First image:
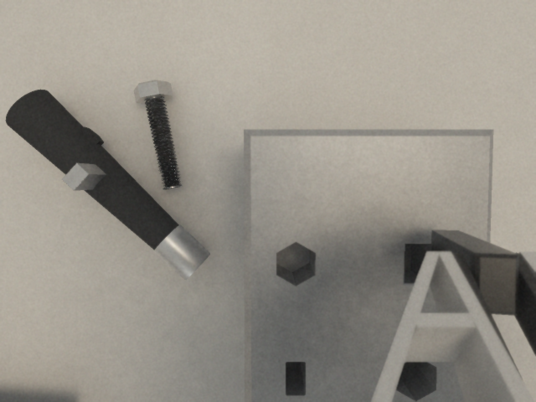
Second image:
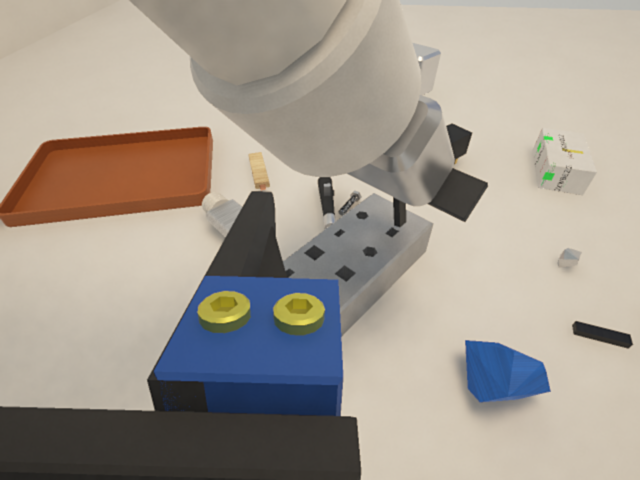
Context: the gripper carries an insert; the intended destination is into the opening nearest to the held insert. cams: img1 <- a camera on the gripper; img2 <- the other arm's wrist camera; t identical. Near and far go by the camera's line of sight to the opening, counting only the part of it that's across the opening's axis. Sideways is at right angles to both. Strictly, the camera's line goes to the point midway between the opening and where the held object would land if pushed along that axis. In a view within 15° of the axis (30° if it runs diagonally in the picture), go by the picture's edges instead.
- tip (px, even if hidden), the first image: [444, 248]
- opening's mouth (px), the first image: [418, 264]
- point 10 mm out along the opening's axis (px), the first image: [437, 274]
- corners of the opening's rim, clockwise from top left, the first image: [405, 244], [433, 244], [432, 283], [404, 283]
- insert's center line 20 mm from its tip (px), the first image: [470, 266]
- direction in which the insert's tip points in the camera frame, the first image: [0.21, -0.03, 0.98]
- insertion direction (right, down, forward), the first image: [0.00, -0.05, 1.00]
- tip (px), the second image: [400, 224]
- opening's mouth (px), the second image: [392, 232]
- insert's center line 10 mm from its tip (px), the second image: [399, 212]
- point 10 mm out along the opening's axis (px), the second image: [394, 221]
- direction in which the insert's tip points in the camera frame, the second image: [0.15, 0.81, 0.57]
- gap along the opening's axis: 6.2 mm
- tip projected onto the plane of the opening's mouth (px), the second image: [399, 230]
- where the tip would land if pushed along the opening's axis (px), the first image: [432, 244]
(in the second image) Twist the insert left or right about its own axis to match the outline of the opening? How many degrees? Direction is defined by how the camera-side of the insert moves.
0.0 degrees
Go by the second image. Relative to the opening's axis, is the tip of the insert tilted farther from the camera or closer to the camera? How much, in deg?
7.2 degrees closer
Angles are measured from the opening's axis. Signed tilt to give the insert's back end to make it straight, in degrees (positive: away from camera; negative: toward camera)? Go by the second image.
-7.2°
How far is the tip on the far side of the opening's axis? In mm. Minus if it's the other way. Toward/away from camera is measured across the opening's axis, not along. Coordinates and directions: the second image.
2.7
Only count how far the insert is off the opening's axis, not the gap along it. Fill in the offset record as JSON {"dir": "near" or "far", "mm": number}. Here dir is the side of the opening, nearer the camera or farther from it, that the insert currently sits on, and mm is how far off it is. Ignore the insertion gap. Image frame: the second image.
{"dir": "far", "mm": 2.7}
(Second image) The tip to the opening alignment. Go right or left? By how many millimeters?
4.6 mm left
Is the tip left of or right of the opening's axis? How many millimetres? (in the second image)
4.6 mm right
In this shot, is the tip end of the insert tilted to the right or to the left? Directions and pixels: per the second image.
It's tilted to the right.
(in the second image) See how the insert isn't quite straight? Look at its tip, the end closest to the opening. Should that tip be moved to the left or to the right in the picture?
Left
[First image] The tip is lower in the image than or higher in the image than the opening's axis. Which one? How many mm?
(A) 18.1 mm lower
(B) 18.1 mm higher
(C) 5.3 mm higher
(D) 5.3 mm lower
C
